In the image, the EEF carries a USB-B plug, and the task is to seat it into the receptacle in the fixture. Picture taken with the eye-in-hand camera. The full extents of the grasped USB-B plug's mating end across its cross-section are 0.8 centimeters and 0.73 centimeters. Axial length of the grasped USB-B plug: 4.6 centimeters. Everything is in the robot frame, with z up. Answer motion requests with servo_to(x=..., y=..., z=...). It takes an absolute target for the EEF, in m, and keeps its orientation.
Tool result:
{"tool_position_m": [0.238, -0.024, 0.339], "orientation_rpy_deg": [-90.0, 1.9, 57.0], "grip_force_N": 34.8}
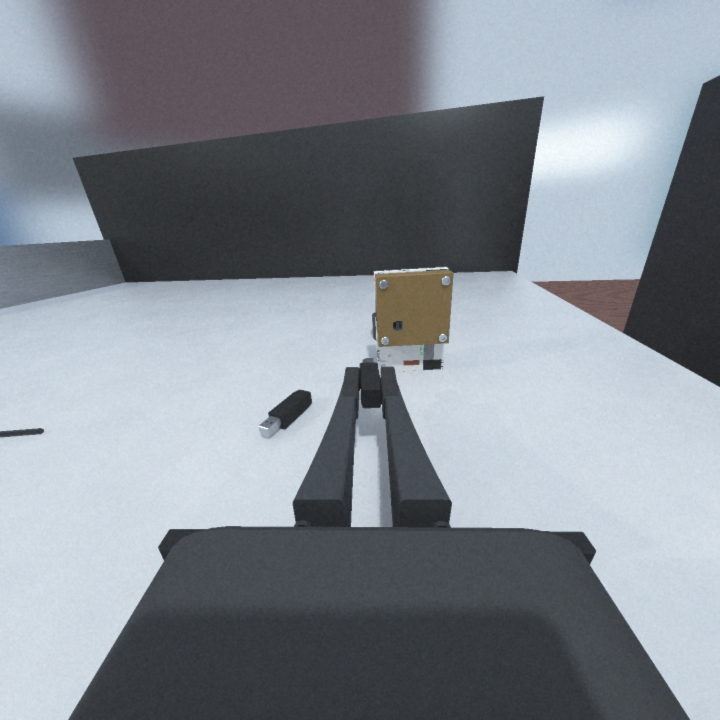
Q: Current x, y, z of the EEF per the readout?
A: [0.238, -0.024, 0.339]
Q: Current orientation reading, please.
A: [-90.0, 1.9, 57.0]
